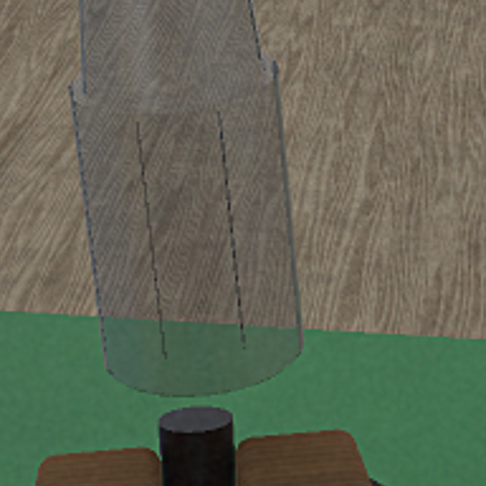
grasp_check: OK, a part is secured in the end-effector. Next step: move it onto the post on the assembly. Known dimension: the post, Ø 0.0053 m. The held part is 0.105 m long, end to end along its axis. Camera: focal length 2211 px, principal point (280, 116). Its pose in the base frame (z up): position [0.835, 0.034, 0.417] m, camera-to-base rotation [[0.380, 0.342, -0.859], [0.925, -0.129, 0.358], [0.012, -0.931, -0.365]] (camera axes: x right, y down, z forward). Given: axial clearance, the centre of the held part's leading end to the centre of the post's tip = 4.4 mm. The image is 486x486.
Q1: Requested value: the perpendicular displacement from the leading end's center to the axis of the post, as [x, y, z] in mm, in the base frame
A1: [0.9, -1.3, 0.2]

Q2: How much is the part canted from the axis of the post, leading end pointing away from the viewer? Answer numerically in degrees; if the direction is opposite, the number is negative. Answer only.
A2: 8

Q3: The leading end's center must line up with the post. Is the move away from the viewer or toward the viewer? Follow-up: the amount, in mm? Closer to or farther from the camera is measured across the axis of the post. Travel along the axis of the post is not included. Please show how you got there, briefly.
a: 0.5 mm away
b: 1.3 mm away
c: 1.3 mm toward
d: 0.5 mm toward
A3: Leading end at (204, 352), post at (195, 419)
Gap along the axis ≈ 4.4 mm
Pushed straight on, it lands at (208, 412)
Its miss has a component of 6.0 px away from the viewer
Scale that way ≈ 4.79 px/mm
Offset = 6.0 / 4.79 = 1.3 mm
Answer: c

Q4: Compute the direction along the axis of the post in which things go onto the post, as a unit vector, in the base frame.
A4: [0.18, 0.00, -0.98]

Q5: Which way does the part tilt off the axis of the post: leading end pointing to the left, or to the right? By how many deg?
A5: right, 2°

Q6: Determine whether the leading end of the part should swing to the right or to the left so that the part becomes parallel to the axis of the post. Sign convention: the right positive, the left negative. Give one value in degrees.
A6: -2

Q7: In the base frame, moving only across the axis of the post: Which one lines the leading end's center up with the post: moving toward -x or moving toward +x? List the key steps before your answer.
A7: Move to the right ≈ -1.0 mm, along [0.32, 0.95, 0.06]
Move away from the viewer ≈ -1.2 mm, along [-0.93, 0.32, -0.17]
x: -1.0 × 0.32 + -1.2 × -0.93 = 0.8 mm
Answer: +x

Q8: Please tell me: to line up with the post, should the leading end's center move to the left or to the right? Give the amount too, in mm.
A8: left, 1.0 mm

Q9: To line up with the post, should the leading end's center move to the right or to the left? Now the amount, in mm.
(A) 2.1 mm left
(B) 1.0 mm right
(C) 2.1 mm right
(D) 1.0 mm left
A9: D
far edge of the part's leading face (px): (200, 311)
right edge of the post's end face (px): (232, 416)
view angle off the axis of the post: 70°
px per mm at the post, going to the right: 14.3
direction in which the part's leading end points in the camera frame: [0.09, 0.94, 0.34]
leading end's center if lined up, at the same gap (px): (191, 359)
